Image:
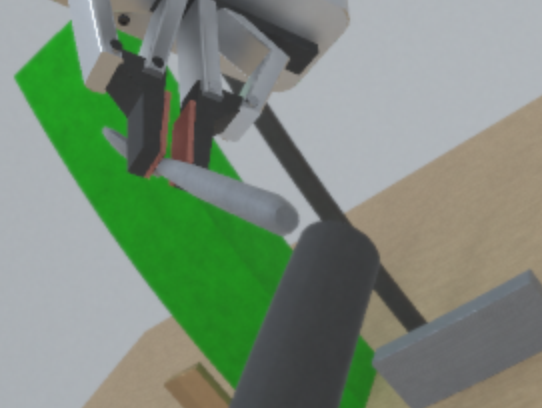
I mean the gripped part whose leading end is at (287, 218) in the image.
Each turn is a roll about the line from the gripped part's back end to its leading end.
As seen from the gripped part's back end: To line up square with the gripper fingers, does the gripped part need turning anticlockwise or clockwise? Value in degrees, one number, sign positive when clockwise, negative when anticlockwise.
20.7
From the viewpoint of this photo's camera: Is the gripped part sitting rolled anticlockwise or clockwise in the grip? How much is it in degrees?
20.7° clockwise
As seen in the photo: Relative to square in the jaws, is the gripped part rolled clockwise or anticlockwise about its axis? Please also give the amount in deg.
20.7° clockwise
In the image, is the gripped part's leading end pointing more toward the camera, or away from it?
toward
